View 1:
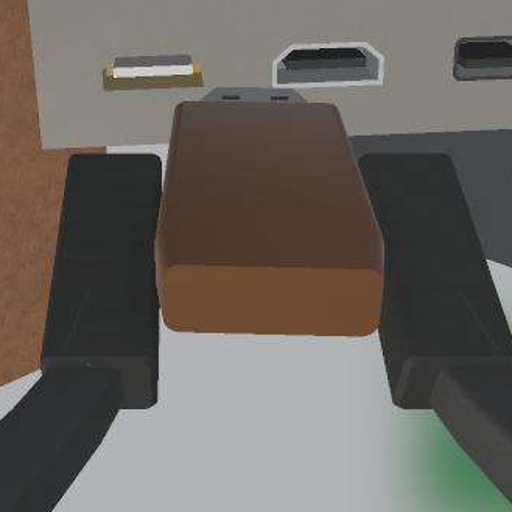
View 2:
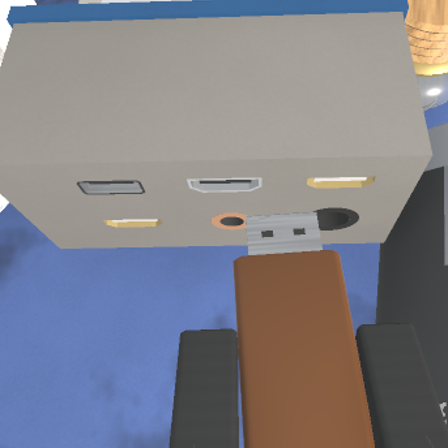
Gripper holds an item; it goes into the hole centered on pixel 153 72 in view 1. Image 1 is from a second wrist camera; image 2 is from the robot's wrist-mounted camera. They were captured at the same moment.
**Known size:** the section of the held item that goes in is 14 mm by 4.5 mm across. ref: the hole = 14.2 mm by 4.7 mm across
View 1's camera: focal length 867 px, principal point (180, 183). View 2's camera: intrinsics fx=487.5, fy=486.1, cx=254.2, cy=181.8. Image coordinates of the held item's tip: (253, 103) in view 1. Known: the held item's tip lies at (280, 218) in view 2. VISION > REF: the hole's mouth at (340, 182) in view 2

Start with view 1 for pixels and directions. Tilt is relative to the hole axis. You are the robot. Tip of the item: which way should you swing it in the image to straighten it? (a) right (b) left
b
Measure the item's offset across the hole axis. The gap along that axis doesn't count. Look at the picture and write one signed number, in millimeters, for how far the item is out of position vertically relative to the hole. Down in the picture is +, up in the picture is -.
+2.0 mm
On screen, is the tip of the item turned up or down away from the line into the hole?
up
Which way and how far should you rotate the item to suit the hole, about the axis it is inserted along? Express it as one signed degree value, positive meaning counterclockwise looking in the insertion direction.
+2.1°
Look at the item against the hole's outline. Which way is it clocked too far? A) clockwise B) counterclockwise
A
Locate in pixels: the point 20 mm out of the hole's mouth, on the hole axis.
(152, 112)
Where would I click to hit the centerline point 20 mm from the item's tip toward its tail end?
(259, 165)
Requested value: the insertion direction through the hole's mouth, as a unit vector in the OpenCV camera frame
[-0.03, -0.36, 0.93]
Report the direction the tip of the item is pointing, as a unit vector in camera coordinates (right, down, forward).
[0.04, -0.43, 0.90]
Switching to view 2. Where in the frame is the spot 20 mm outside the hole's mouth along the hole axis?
(349, 273)
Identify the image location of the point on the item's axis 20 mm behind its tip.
(292, 316)
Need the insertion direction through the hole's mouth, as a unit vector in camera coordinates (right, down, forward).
[-0.01, -0.88, 0.47]
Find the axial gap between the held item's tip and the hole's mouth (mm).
9.2 mm
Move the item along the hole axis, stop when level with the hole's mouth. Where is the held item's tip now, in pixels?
(279, 178)
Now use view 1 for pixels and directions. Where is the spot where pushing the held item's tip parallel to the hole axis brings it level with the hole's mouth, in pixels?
(246, 85)
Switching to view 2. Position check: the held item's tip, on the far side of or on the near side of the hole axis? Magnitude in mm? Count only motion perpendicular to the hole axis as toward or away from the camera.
Near side, 3.7 mm
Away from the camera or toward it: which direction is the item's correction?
Away from the camera.
